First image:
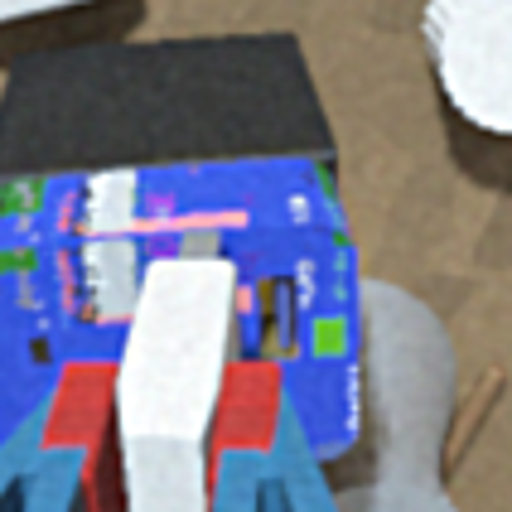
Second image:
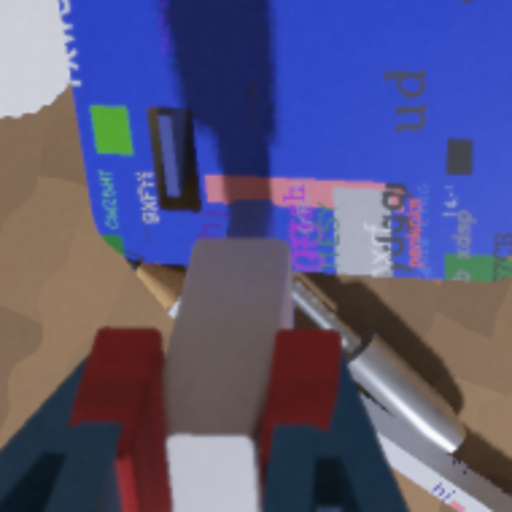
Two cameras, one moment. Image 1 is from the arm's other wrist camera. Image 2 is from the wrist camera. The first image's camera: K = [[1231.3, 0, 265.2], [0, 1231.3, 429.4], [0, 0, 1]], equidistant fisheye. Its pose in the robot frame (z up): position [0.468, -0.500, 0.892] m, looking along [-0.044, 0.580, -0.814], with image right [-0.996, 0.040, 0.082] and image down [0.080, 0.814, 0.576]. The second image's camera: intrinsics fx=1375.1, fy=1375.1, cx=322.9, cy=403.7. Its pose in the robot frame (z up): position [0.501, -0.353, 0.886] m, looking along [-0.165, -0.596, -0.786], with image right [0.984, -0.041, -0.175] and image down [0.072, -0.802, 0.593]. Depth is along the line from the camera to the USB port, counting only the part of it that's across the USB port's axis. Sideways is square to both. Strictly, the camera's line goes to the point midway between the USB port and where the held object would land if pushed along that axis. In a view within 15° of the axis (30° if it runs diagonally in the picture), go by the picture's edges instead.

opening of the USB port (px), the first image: (277, 318)
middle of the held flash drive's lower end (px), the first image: (204, 271)
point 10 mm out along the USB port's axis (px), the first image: (285, 360)
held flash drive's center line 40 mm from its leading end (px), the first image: (168, 472)
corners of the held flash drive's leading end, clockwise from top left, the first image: (184, 228), (221, 228), (224, 313), (189, 313)
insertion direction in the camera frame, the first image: [-0.08, -0.58, 0.81]
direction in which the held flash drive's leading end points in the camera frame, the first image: [0.05, -0.59, 0.81]
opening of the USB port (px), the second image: (174, 160)
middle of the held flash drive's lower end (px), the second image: (256, 247)
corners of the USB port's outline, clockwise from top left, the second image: (145, 106), (191, 107), (202, 212), (159, 210)
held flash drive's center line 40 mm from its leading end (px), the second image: (216, 475)
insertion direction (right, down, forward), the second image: [0.18, -0.59, 0.79]
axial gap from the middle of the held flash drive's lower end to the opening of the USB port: 2 mm
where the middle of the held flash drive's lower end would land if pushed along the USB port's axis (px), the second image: (260, 236)
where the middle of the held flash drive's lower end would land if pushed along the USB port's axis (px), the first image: (203, 262)
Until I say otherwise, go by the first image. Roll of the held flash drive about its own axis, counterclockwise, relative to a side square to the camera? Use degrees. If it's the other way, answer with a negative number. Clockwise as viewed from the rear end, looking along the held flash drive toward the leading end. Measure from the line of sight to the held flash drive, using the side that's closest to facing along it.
12
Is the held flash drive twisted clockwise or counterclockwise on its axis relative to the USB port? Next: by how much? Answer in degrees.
clockwise, 1 degree
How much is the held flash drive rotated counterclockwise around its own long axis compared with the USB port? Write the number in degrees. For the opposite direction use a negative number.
-1
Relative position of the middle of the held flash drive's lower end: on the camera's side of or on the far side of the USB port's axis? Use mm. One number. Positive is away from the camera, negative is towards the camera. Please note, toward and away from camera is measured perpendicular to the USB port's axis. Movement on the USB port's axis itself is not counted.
-10
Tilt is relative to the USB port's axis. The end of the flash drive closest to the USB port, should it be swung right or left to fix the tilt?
It should be swung left.
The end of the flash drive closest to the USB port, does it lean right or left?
It leans right.
